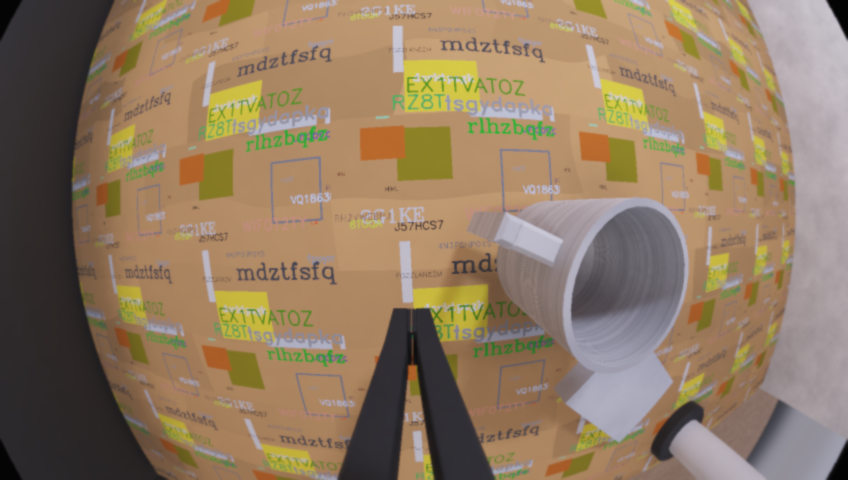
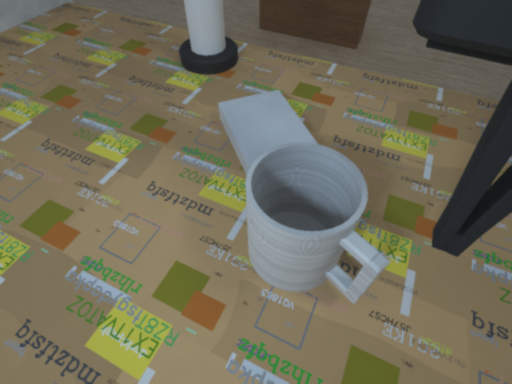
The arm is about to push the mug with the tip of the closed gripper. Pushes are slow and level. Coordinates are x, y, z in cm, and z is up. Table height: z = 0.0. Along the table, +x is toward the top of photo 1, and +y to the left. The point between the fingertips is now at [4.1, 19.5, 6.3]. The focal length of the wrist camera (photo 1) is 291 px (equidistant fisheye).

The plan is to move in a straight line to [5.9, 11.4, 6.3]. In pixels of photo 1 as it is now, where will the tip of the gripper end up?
[580, 280]

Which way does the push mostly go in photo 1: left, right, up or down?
right

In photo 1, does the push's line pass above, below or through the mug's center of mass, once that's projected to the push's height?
Through it

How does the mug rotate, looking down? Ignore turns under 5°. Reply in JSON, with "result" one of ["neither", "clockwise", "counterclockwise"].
{"result": "neither"}
